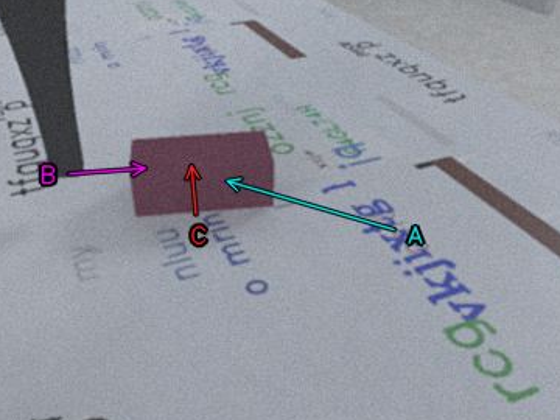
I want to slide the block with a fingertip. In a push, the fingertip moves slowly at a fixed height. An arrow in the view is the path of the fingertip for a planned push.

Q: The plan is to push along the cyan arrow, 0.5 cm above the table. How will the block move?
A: It slides, and turns counterclockwise by about 25° (seen from above).
